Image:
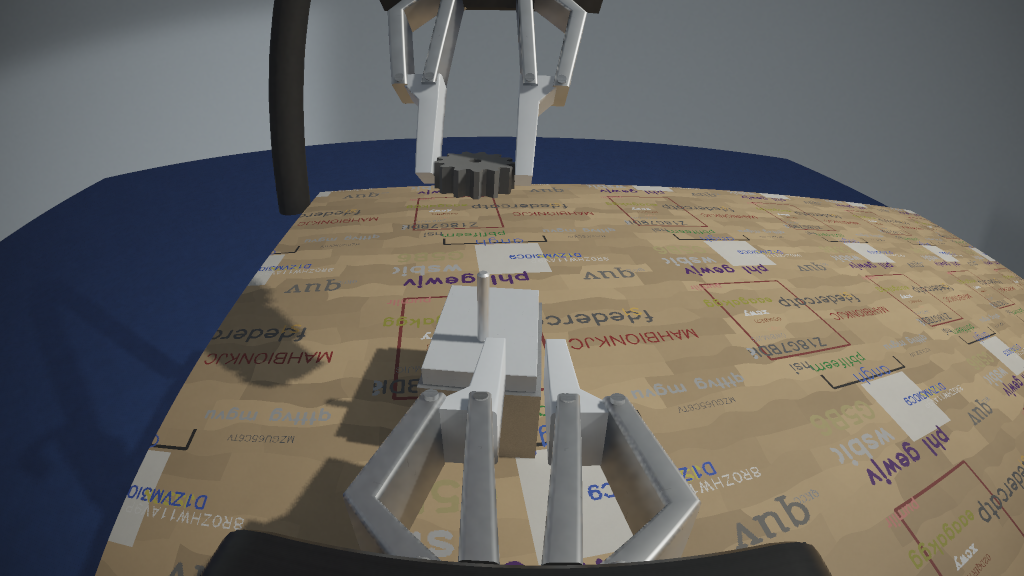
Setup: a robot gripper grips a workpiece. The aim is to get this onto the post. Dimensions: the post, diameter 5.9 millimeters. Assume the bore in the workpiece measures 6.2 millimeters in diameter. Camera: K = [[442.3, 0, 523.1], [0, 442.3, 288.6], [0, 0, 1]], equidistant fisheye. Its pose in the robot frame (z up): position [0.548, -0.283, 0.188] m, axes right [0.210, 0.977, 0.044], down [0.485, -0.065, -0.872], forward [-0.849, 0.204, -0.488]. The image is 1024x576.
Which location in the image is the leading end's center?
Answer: (474, 186)

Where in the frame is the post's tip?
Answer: (483, 272)

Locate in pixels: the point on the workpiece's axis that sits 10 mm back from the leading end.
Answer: (475, 166)

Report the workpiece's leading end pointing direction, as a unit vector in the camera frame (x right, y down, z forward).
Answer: [-0.07, 0.86, 0.51]

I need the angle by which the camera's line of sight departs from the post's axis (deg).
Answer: 63 degrees

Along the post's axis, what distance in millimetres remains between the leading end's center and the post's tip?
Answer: 34.4 mm

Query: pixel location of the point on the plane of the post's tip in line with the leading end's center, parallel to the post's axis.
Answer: (474, 251)

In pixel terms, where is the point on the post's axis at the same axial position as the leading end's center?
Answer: (483, 201)

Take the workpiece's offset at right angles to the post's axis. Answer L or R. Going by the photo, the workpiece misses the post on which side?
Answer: L

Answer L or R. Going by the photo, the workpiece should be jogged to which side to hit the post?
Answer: R

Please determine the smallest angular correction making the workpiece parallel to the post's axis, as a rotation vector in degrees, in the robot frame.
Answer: [1, -2, 0]

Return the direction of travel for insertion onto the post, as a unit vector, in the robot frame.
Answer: [0.00, 0.00, -1.00]

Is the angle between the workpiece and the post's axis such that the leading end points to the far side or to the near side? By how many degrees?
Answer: far side, 2 degrees

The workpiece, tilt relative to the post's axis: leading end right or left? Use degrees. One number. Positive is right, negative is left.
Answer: -1

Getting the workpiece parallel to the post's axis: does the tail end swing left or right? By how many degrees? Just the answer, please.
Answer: left, 1 degree

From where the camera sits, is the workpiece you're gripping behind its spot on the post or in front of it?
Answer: Behind
